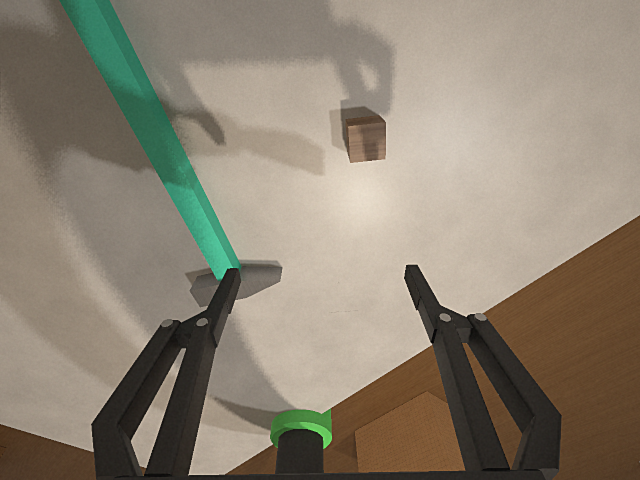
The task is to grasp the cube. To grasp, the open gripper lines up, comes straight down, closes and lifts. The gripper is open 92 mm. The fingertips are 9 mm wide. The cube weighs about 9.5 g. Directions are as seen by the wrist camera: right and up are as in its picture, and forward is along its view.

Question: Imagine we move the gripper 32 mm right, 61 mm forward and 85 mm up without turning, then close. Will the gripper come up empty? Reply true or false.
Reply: false

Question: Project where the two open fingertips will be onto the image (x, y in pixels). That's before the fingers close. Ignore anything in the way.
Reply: (302, 153) and (423, 151)

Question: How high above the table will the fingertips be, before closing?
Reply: 6 mm

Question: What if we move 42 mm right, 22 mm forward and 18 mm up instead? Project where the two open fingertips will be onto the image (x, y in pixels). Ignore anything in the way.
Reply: (315, 242) and (461, 239)

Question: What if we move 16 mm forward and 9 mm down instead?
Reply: (247, 286) and (397, 283)

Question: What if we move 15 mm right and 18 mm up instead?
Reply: (266, 243) and (431, 239)

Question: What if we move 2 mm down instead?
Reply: (240, 278) and (404, 275)

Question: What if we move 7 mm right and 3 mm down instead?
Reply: (252, 280) and (417, 277)

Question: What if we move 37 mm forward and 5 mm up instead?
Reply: (254, 260) and (389, 257)

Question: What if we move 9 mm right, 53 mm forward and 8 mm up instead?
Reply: (270, 256) and (396, 253)

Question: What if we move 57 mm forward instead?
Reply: (260, 266) and (383, 263)
